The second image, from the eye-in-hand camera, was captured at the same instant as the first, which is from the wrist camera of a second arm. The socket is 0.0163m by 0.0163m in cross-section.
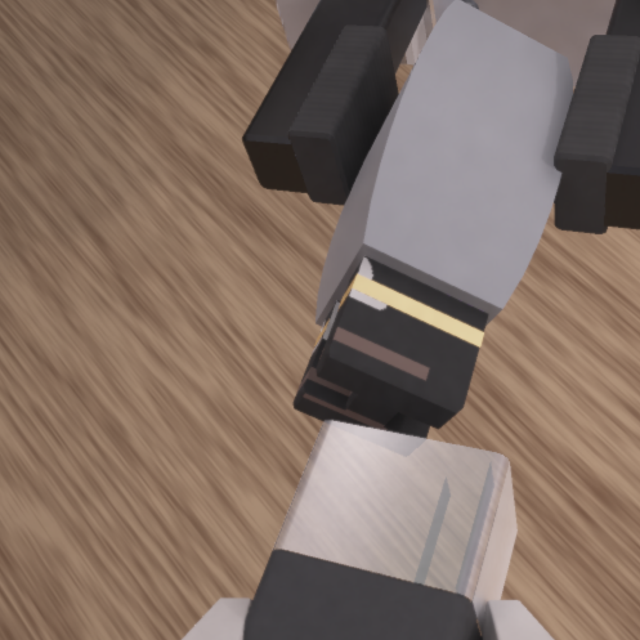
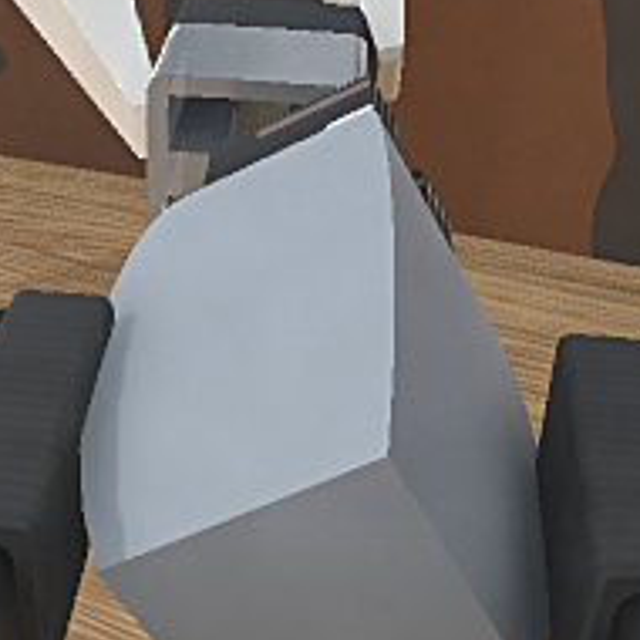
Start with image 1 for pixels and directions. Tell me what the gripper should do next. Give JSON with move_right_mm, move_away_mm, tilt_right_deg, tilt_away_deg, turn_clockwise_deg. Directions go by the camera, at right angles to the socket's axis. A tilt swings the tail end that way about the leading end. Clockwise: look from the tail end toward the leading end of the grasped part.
{"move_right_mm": 8.1, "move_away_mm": 0.7, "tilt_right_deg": 2, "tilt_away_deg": 0, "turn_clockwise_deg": 31}

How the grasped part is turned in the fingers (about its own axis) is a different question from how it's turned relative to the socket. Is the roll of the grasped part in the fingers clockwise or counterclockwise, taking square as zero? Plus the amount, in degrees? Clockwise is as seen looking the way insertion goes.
31° counterclockwise
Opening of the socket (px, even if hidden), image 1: (424, 480)
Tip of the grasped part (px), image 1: (371, 411)
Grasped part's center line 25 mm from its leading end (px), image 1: (425, 246)
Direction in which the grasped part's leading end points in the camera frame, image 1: [-0.28, 0.83, -0.48]
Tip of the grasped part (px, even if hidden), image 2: (330, 180)
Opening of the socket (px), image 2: (251, 179)
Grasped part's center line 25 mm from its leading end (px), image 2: (328, 325)
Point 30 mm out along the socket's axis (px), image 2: (218, 350)
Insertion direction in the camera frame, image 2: [0.03, -0.53, 0.85]
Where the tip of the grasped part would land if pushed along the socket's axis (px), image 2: (333, 154)
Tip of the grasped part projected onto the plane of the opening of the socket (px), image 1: (355, 453)

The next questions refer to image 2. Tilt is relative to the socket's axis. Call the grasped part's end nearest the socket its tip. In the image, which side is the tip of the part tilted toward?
Left

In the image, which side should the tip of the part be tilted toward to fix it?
Right
